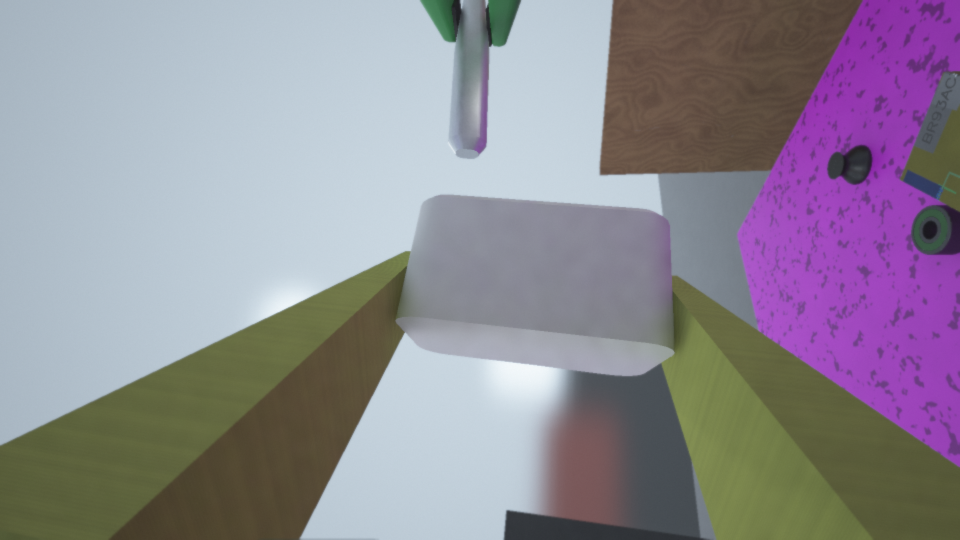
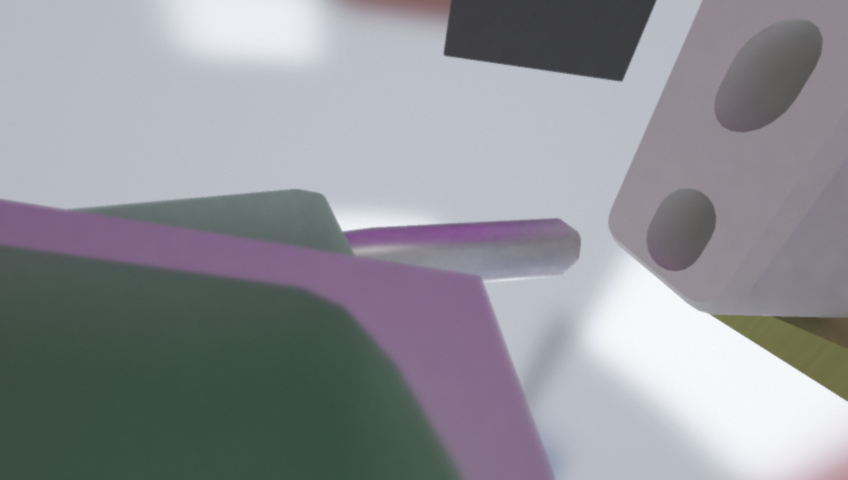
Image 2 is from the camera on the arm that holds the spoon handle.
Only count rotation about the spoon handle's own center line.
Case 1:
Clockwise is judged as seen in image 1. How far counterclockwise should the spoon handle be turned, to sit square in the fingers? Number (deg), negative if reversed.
14.4
